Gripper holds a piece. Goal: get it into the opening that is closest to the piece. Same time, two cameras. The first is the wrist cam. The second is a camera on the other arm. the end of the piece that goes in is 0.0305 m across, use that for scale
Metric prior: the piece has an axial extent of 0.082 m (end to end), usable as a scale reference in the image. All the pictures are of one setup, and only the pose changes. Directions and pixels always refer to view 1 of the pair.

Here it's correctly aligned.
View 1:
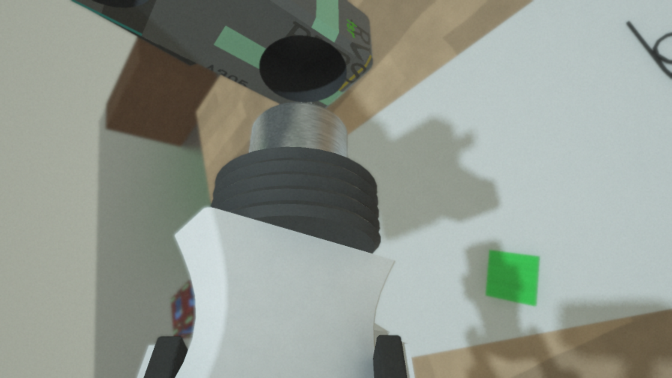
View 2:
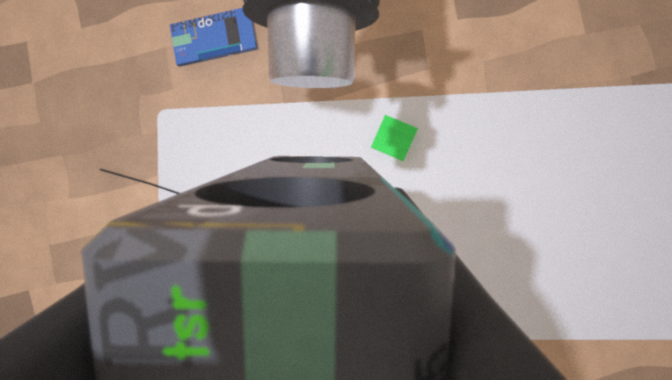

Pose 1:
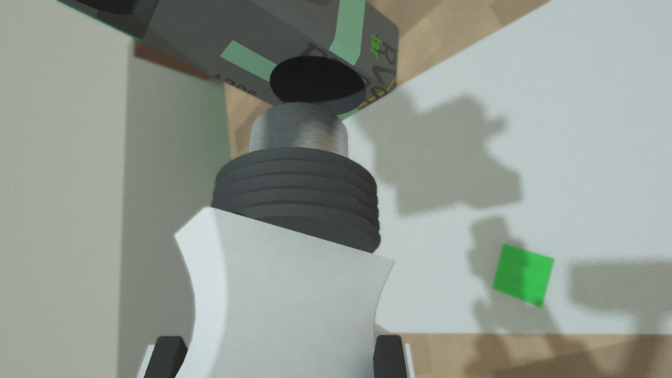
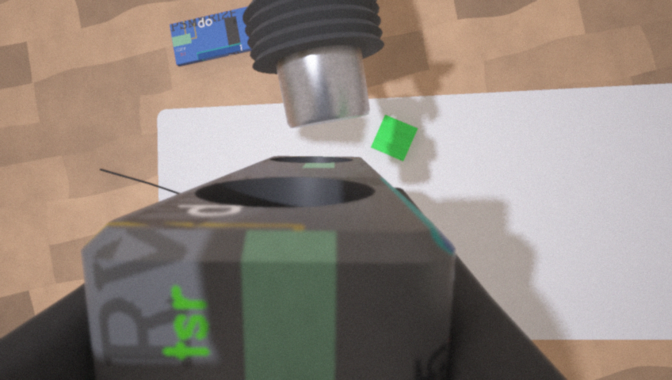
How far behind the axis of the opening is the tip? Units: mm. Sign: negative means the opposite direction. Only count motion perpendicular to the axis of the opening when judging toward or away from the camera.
5.5

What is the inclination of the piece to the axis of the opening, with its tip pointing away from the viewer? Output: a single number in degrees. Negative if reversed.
9.1

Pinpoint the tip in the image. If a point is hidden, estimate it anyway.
x=300, y=133

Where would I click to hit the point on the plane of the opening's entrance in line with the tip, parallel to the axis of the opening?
x=306, y=97

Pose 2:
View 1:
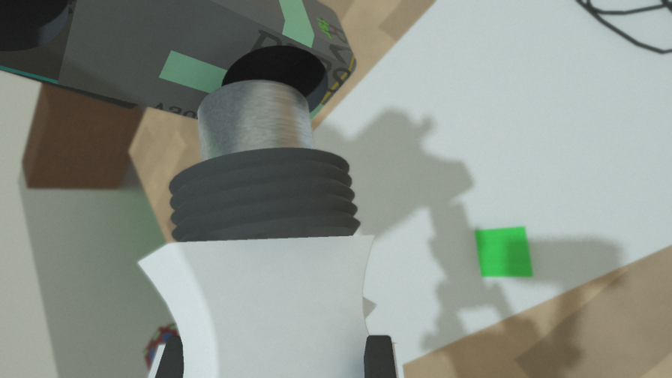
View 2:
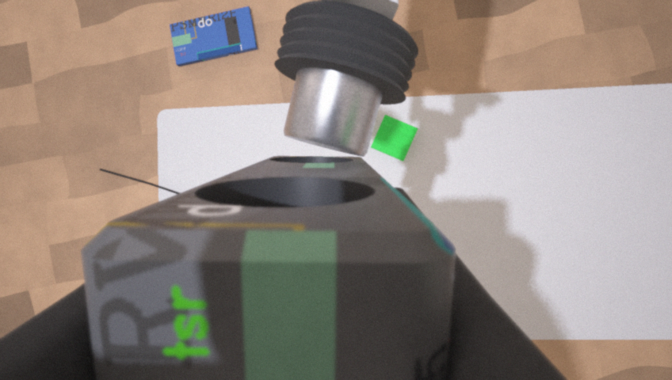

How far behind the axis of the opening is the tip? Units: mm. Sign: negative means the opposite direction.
0.3

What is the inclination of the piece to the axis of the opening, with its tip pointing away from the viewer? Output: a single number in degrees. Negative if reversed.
-14.0

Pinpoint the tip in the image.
x=254, y=109

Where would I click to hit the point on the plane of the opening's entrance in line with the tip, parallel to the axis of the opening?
x=251, y=96

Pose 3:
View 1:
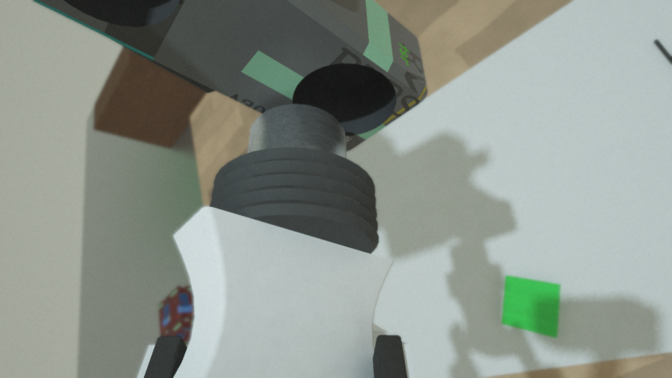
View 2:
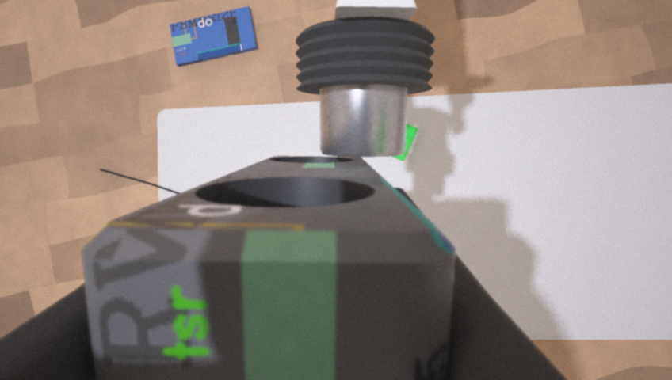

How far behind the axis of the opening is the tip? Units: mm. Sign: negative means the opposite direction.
12.4

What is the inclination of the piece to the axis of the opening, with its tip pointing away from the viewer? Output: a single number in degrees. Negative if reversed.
0.5

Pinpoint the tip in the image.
x=298, y=135

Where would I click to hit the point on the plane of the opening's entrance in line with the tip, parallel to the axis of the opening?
x=298, y=129

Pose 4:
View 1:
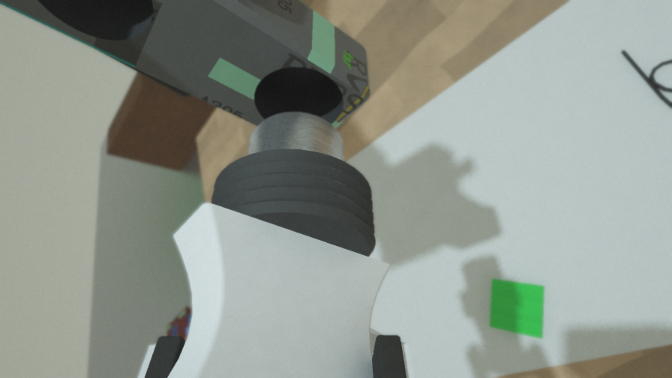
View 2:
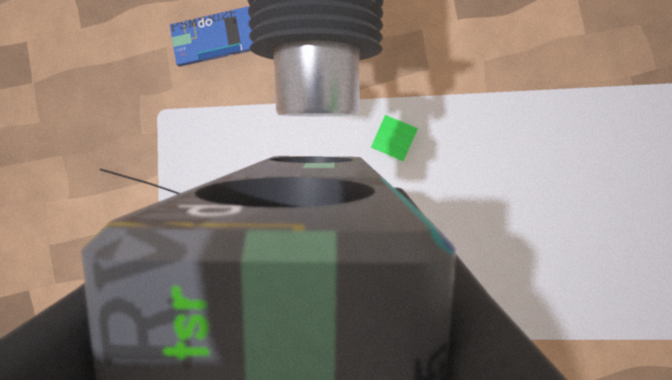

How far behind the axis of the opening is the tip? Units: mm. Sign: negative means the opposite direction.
2.6

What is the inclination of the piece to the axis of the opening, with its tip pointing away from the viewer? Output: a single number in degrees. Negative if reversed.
1.1

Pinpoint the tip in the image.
x=297, y=143

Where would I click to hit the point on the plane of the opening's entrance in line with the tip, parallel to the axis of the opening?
x=299, y=108

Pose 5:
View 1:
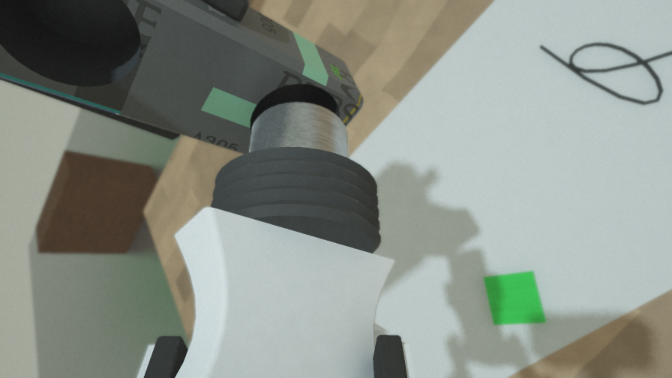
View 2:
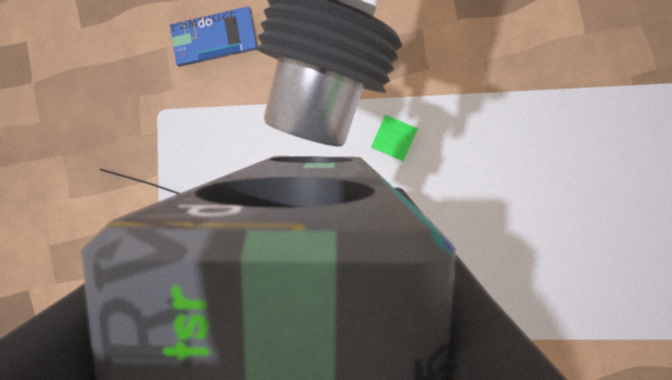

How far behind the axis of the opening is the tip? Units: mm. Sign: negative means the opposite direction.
-3.4

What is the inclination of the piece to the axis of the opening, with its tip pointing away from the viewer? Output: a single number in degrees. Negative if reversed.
-8.4

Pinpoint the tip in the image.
x=300, y=133

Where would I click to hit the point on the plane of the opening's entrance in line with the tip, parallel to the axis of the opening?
x=294, y=115
